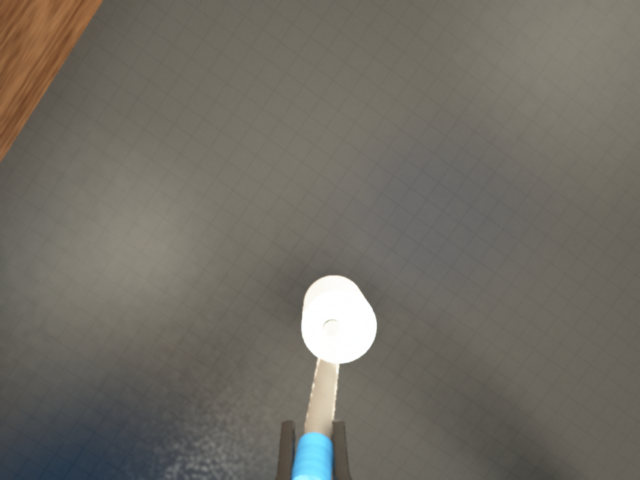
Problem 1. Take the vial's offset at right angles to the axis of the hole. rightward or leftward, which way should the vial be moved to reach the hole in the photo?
leftward
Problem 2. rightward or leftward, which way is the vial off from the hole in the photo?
rightward
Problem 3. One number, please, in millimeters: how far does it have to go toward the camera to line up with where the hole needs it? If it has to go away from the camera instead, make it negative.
-2.0 mm
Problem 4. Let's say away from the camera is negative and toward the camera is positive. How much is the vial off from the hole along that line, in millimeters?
+2.0 mm
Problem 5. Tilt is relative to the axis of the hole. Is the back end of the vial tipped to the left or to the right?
left
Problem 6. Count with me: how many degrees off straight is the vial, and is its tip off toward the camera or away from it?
9 degrees, toward the camera.
